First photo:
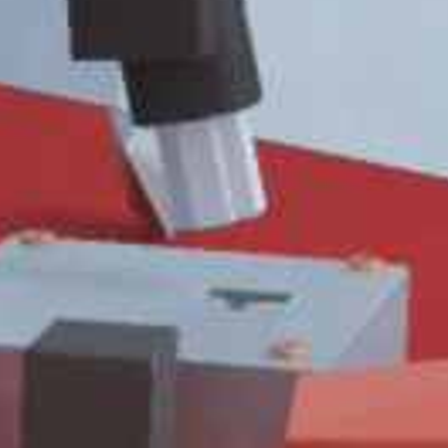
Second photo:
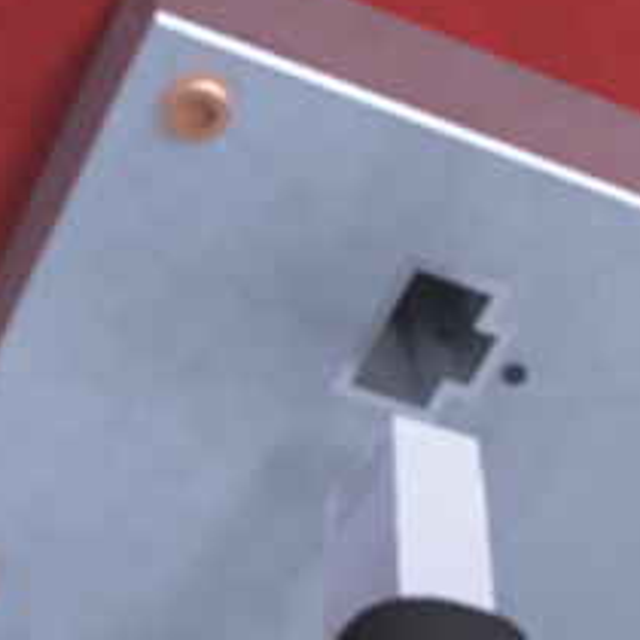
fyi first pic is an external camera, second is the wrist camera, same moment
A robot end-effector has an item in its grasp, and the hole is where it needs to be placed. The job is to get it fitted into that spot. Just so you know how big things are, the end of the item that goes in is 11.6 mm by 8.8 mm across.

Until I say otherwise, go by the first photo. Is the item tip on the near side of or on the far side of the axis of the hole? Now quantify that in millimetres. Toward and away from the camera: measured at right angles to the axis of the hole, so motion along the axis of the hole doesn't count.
2.0 mm to the far side

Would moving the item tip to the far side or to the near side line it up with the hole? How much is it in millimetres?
2.0 mm to the near side

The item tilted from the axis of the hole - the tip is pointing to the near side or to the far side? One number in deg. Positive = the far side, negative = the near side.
-1.9

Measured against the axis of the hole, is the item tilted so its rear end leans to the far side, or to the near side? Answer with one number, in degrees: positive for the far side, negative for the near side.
1.9

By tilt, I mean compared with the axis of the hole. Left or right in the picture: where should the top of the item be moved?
Right

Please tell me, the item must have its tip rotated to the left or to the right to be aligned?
To the left.
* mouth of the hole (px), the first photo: (248, 295)
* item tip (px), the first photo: (221, 219)
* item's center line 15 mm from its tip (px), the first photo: (199, 113)
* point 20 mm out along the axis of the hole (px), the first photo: (254, 153)
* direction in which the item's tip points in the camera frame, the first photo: [0.20, 0.97, 0.13]
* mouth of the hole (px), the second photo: (420, 340)
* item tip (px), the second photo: (399, 469)
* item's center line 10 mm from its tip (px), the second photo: (403, 597)
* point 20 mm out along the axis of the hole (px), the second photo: (464, 528)
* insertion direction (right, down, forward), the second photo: [-0.09, -0.37, 0.92]
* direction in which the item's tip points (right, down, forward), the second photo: [0.01, -0.58, 0.82]
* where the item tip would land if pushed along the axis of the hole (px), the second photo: (382, 379)
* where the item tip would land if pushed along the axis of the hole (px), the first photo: (218, 291)
